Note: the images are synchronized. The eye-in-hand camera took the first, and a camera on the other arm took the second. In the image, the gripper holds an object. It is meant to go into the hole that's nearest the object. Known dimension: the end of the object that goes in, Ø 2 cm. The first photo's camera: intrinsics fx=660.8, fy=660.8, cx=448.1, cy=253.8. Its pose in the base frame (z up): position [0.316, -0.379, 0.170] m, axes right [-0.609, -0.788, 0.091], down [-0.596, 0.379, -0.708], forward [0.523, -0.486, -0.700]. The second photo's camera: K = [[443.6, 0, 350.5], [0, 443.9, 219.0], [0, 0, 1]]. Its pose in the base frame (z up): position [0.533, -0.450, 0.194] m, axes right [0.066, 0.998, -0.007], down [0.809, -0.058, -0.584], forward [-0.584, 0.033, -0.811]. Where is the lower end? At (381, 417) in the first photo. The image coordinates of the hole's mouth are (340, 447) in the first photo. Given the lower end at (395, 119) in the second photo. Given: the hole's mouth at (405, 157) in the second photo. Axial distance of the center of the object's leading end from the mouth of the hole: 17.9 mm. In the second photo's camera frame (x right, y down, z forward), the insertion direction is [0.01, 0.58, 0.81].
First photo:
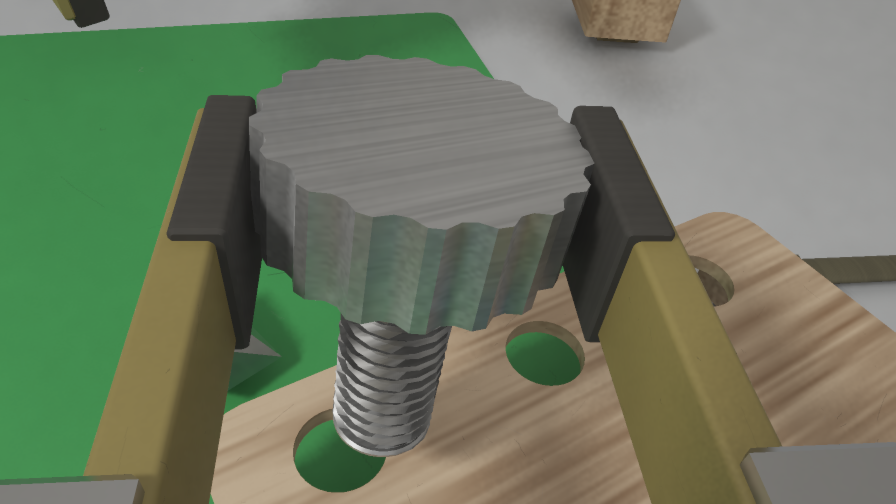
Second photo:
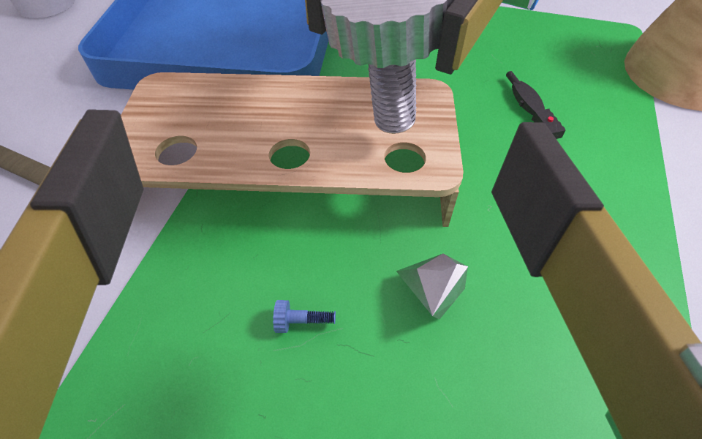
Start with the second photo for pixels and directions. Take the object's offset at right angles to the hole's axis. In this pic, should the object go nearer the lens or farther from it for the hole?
Nearer

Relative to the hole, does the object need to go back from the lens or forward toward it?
Forward toward the lens, 6.2 mm.

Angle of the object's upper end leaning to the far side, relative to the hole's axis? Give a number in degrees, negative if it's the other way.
-3.8

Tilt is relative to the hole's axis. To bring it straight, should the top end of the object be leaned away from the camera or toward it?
Lean it 3.8 degrees away from the camera.

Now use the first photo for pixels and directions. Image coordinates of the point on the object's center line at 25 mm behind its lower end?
(395, 329)

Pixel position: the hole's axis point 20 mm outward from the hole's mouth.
(338, 397)

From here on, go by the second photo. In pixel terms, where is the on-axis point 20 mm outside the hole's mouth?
(409, 126)

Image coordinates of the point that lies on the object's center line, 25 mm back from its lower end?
(392, 76)

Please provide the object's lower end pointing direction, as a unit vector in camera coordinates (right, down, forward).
[0.13, 0.54, 0.83]

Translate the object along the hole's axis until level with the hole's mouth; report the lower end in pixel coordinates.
(392, 146)

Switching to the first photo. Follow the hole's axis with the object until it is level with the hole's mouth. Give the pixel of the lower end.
(379, 460)

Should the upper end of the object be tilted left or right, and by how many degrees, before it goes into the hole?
Left, 4.7 degrees
